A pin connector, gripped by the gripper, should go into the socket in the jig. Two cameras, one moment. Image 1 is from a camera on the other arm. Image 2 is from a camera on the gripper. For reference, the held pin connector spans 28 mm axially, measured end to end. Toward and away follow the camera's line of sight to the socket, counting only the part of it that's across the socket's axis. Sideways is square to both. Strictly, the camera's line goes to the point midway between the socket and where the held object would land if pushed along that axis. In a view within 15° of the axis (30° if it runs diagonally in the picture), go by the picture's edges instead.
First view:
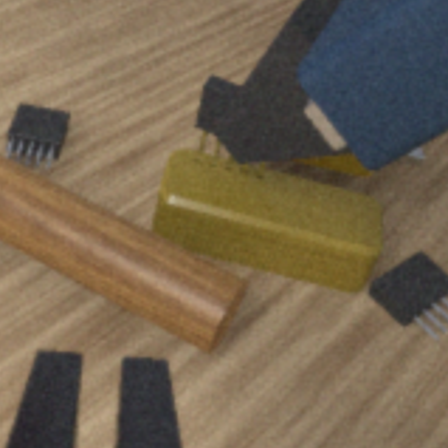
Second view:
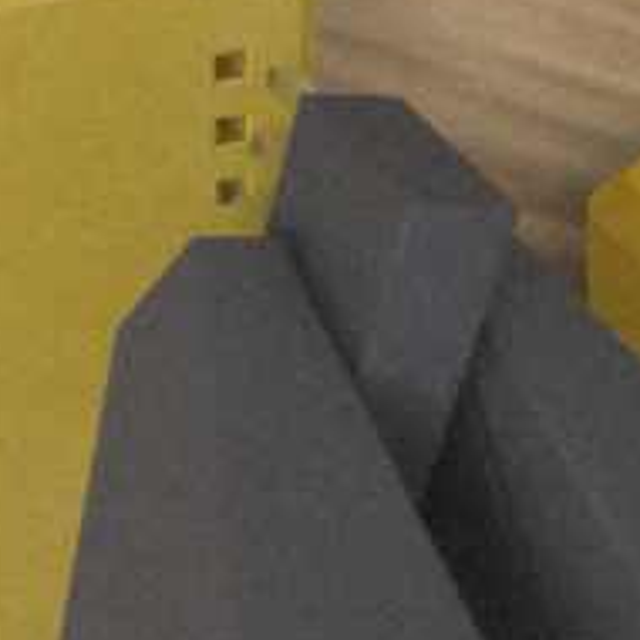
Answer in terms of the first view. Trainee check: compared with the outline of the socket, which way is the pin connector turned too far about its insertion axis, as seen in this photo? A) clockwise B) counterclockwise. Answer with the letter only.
A

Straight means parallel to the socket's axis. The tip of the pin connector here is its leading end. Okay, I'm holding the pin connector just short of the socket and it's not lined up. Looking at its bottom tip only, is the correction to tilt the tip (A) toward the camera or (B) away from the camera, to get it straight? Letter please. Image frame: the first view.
A

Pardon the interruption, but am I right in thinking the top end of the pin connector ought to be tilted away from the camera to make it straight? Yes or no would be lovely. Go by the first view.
Yes
